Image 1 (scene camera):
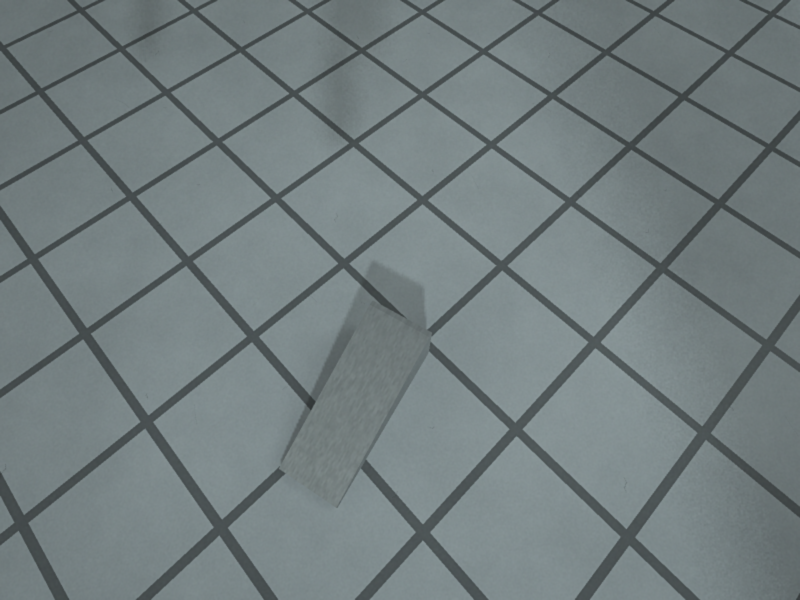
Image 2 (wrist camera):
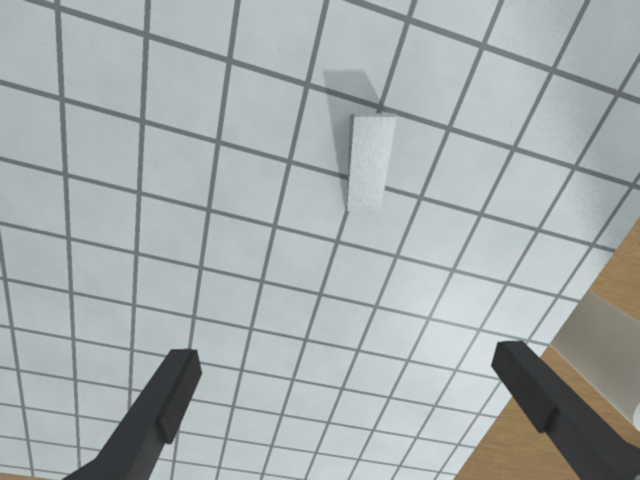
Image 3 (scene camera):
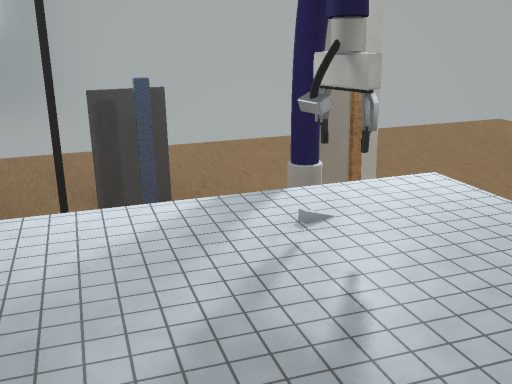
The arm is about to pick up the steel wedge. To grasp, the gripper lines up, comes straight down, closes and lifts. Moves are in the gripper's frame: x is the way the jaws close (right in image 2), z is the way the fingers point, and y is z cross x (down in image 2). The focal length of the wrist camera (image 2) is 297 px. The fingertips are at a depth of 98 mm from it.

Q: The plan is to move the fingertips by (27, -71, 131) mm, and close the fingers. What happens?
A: It's held firmly, and lifts cleanly.

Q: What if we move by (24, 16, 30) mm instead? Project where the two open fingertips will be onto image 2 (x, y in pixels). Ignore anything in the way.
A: (284, 335) and (501, 330)

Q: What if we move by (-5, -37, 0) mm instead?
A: (159, 261) and (501, 254)

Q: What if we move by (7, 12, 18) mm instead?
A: (239, 349) and (479, 343)
